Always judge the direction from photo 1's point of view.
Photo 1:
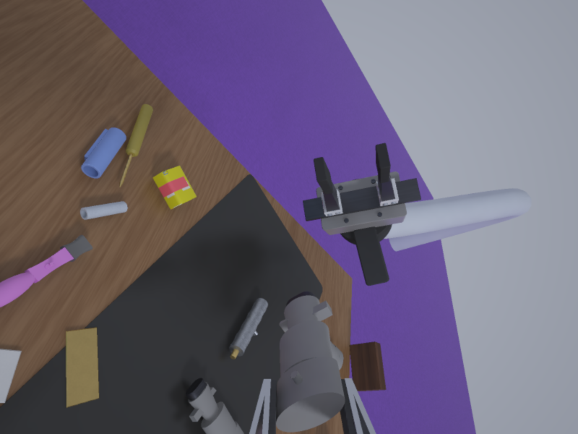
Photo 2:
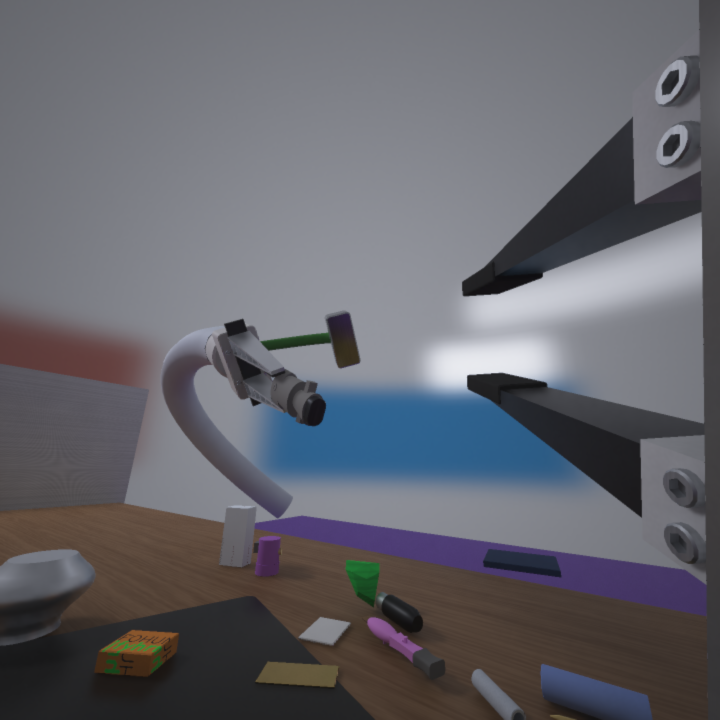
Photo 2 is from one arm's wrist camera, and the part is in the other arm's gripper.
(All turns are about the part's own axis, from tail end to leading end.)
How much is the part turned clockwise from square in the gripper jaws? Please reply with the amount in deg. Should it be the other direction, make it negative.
-32

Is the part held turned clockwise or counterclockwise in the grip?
Counterclockwise
